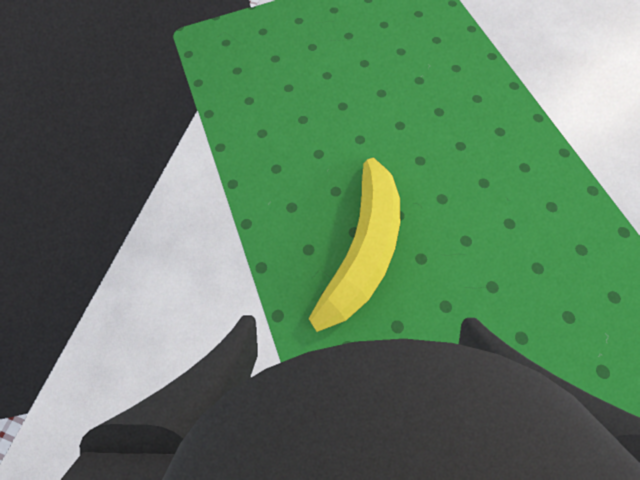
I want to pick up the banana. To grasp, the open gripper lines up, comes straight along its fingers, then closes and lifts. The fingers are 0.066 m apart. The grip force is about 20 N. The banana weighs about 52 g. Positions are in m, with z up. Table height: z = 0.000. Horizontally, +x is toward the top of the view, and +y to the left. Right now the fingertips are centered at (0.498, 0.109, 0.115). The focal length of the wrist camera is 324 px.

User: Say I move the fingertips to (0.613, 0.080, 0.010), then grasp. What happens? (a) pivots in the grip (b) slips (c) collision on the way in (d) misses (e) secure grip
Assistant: e

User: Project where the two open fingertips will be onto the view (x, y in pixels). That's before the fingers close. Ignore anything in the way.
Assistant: (334, 183) and (423, 183)

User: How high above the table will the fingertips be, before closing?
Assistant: 0.010 m

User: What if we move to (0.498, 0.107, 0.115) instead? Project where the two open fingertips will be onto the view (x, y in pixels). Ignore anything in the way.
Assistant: (263, 336) and (465, 339)

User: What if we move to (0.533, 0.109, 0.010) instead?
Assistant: (292, 289) and (390, 290)

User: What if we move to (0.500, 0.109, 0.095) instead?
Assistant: (268, 332) and (437, 334)

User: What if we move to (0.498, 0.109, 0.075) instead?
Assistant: (275, 340) and (423, 342)

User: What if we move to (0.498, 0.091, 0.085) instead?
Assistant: (315, 339) and (474, 341)
